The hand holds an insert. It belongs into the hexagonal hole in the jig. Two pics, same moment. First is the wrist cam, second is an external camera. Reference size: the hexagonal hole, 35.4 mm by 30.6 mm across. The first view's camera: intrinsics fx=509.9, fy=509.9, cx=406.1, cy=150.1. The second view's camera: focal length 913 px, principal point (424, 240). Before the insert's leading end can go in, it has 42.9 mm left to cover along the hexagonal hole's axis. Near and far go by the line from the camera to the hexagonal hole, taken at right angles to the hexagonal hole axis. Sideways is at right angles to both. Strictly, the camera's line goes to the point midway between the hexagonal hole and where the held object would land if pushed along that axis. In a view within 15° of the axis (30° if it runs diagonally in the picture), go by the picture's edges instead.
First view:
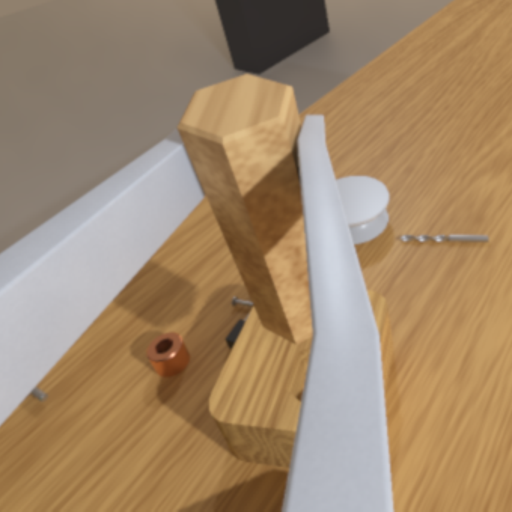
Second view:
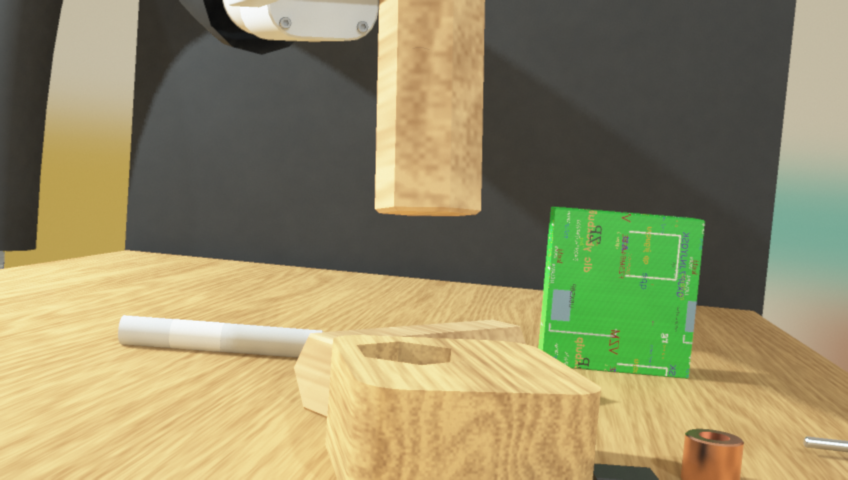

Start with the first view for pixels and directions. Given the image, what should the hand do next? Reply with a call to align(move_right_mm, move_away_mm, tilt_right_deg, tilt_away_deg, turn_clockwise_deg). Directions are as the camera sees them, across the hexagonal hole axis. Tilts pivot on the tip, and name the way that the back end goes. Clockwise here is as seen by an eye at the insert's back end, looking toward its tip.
align(1.3, -1.4, 1, 6, 10)
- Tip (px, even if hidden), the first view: (302, 308)
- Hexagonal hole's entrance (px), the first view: (323, 372)
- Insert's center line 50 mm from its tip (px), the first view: (275, 224)
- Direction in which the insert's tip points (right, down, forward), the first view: [0.05, 0.76, 0.65]
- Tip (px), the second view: (427, 213)
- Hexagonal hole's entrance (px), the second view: (409, 352)
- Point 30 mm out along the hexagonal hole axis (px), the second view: (417, 255)
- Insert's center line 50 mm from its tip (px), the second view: (430, 49)
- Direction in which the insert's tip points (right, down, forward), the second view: [-0.02, 1.00, -0.02]
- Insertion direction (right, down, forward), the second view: [-0.08, 0.99, 0.07]
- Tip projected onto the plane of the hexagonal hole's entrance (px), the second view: (416, 353)
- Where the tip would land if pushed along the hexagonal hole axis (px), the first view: (320, 371)

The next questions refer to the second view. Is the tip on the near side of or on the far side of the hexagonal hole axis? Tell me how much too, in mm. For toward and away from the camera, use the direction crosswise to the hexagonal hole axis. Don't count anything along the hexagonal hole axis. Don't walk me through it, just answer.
Near side, 0.2 mm
